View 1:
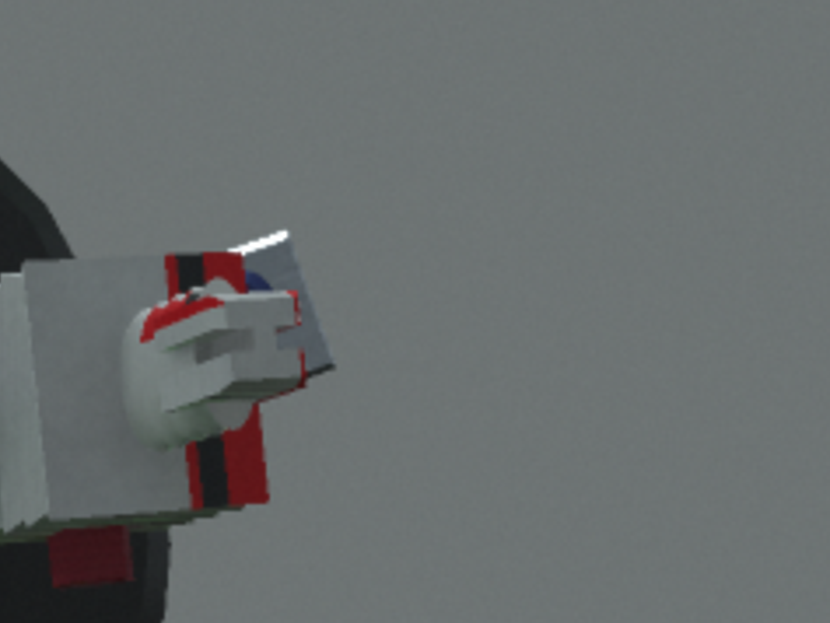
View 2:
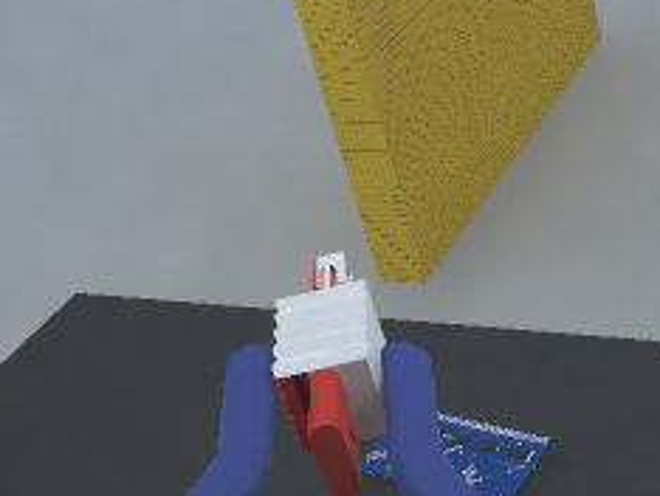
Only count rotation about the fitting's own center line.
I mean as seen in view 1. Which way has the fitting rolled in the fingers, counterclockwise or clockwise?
clockwise
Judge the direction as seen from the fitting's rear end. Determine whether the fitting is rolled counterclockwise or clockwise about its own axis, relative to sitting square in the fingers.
counterclockwise
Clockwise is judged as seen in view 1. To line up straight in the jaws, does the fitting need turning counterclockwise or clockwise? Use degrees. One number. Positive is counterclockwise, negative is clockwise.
+15.1
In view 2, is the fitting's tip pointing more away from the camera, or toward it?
away
